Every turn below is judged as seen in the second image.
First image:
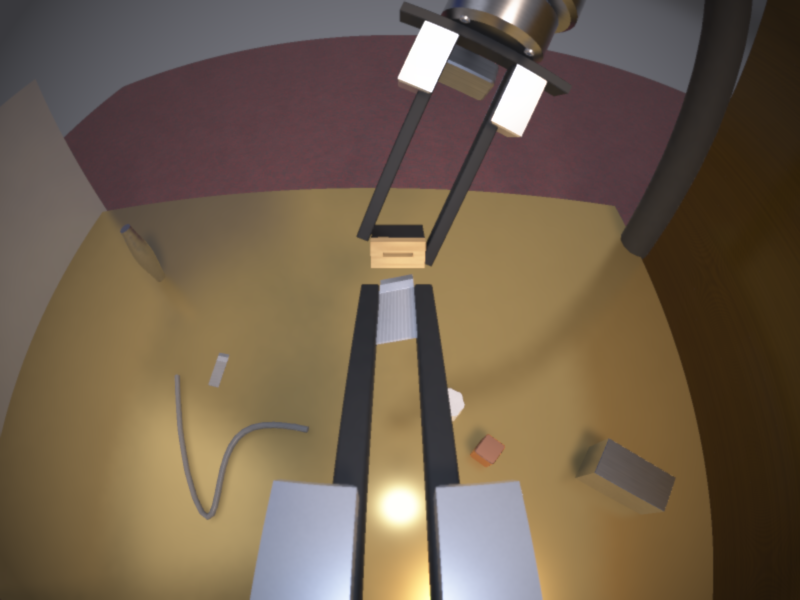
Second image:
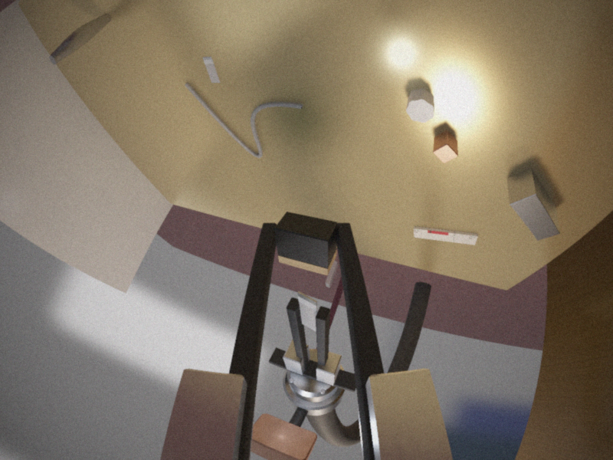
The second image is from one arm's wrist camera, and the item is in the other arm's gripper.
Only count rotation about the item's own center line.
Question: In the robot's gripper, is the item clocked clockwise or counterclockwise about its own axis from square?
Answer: clockwise
